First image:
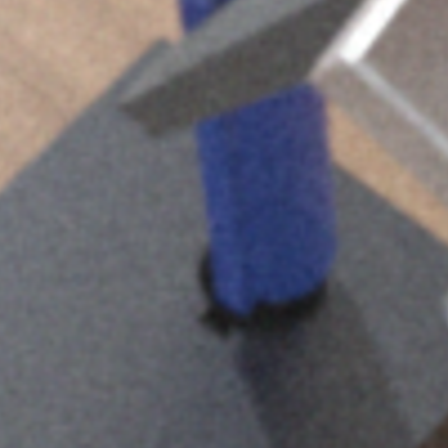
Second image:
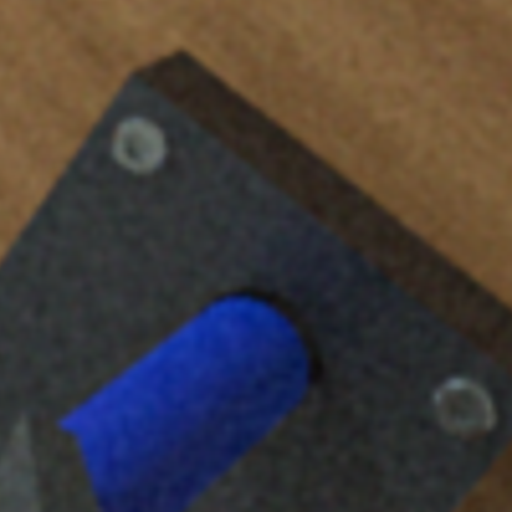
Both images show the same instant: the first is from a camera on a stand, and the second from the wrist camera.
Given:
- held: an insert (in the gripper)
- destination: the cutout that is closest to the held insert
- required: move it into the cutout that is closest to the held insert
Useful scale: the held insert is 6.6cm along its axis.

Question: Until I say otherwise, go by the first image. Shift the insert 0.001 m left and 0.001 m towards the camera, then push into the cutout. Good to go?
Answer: Not yet. Swing the insert's back end 6° right and 5° away from the camera, pivoting on its leading end. Roll it 7° clockwise, as seen from its back end. Then make that move, and push it straight in.
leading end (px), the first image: [275, 247]
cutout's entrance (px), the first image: [264, 274]
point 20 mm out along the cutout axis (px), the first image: [278, 175]
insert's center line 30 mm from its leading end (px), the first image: [261, 112]
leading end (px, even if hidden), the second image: [251, 357]
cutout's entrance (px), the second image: [255, 355]
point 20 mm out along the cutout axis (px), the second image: [192, 414]
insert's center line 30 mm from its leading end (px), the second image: [115, 472]
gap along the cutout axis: 0.004 m
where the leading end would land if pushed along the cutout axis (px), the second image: [263, 346]
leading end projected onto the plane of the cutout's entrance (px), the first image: [273, 266]
